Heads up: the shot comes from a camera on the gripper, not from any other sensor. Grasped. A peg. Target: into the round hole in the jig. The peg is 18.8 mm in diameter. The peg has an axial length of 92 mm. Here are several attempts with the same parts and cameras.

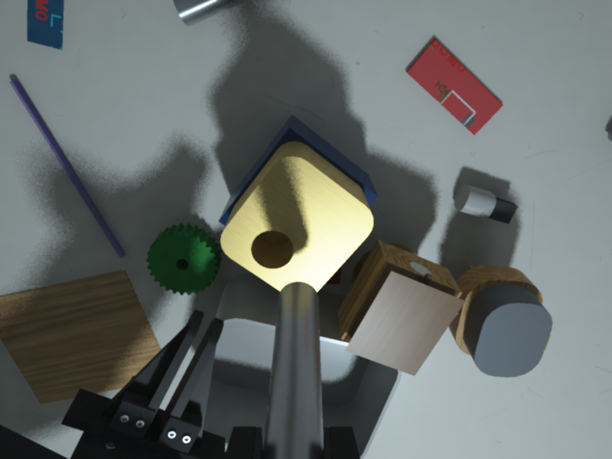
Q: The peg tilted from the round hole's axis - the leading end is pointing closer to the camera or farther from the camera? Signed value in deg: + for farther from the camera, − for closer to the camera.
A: -4.0
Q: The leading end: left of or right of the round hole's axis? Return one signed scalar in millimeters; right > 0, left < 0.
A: 14.9
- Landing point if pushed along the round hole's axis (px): (299,271)
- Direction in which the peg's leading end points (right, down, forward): [0.00, -0.45, 0.89]
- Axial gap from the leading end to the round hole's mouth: 26.0 mm

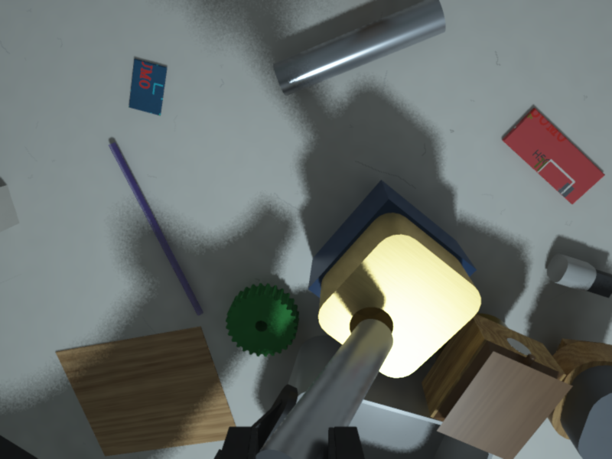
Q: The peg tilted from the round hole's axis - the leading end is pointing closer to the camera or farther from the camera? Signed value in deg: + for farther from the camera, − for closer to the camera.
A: 7.8
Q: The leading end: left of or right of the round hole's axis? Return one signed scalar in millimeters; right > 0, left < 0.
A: 0.5
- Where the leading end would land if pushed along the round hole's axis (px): (371,323)
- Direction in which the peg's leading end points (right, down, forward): [0.43, -0.23, 0.88]
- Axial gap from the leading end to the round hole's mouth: 12.7 mm
